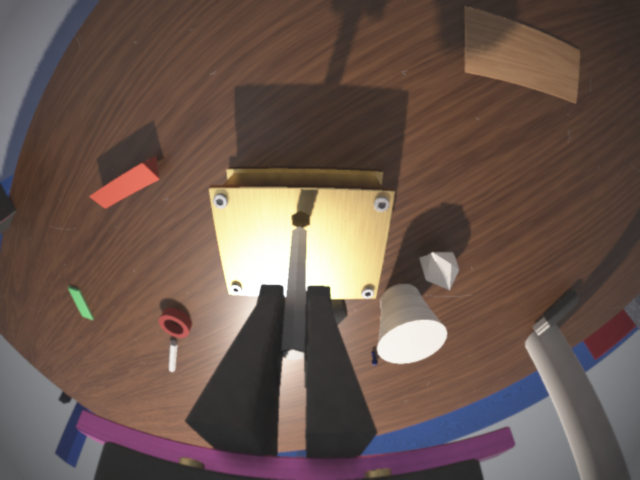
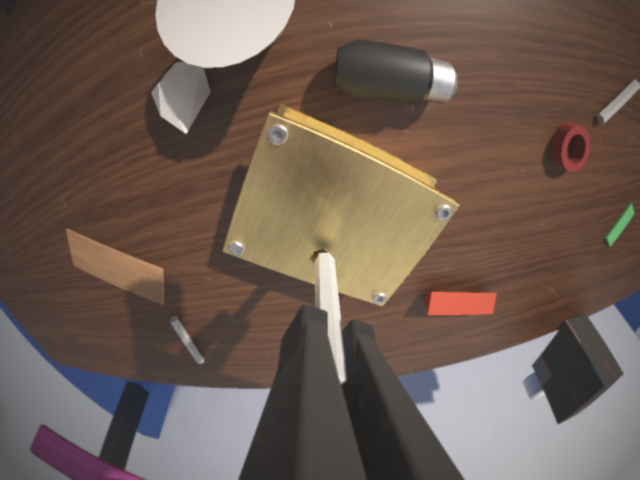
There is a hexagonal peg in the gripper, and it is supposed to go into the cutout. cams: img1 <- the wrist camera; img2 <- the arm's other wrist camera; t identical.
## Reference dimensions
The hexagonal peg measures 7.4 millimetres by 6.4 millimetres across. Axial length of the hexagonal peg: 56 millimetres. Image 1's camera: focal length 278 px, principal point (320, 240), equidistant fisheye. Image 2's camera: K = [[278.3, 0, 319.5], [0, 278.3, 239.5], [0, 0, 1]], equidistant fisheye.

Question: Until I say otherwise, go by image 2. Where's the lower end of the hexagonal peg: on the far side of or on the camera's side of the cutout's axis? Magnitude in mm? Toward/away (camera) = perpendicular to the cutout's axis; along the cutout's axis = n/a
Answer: camera's side, 3 mm

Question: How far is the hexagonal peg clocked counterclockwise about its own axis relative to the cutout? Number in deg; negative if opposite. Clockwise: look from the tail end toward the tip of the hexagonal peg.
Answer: -1

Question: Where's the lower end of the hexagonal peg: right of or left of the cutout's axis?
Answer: right

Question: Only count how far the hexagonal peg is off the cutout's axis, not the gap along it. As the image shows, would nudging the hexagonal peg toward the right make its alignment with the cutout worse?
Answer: Yes

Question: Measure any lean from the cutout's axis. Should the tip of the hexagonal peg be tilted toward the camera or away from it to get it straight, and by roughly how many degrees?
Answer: Toward the camera, 6°
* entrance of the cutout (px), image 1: (300, 220)
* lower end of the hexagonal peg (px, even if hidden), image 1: (299, 233)
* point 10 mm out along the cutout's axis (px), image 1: (299, 232)
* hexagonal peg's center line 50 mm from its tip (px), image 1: (294, 336)
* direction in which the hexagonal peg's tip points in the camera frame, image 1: [-0.02, -0.62, 0.79]
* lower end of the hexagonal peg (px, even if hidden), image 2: (324, 259)
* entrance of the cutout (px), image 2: (320, 258)
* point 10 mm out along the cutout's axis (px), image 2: (320, 273)
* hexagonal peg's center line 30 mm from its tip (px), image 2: (327, 310)
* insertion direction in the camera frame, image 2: [0.00, -0.55, 0.84]
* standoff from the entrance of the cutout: 5 mm
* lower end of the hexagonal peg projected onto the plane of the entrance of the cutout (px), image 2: (324, 252)
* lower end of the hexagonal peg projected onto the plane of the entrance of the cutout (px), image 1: (300, 227)
